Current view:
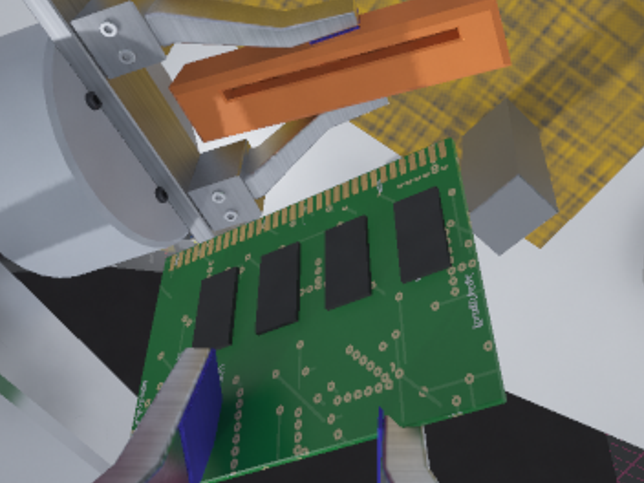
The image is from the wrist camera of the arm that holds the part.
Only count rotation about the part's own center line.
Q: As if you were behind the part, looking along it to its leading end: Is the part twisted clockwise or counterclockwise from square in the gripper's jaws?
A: counterclockwise
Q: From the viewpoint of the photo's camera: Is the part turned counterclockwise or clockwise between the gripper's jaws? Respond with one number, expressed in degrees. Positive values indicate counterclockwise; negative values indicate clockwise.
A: 29
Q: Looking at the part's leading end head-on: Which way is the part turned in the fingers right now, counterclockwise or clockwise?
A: clockwise
